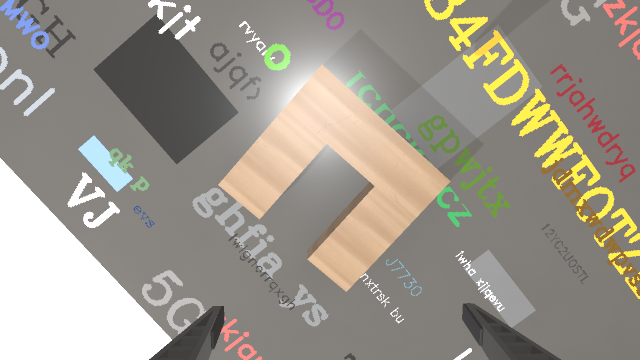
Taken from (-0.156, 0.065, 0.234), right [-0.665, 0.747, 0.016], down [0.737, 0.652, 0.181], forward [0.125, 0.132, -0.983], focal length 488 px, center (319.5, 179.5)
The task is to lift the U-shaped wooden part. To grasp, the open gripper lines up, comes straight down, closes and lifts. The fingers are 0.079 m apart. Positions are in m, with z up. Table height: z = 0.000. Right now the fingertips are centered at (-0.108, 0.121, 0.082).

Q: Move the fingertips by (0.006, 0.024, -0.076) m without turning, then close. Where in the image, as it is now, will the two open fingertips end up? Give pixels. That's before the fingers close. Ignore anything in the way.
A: (281, 282) and (441, 280)

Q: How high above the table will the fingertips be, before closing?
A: 0.007 m

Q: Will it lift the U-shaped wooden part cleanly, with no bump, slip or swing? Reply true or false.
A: false
